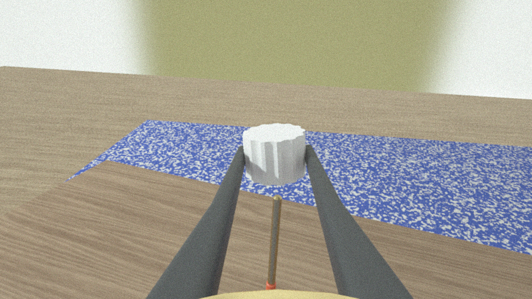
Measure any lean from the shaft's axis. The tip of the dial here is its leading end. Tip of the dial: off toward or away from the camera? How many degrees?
Toward, 4°
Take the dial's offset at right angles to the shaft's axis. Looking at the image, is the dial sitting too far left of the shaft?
Yes
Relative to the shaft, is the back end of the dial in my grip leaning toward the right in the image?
No
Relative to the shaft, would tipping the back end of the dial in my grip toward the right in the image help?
Yes
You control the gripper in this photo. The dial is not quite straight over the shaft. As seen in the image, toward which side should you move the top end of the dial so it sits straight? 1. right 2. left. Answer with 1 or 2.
1
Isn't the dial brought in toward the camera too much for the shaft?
No
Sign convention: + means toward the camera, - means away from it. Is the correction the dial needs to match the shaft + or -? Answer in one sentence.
The correction is +.
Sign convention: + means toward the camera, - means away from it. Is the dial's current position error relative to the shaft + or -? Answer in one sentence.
The error is -.
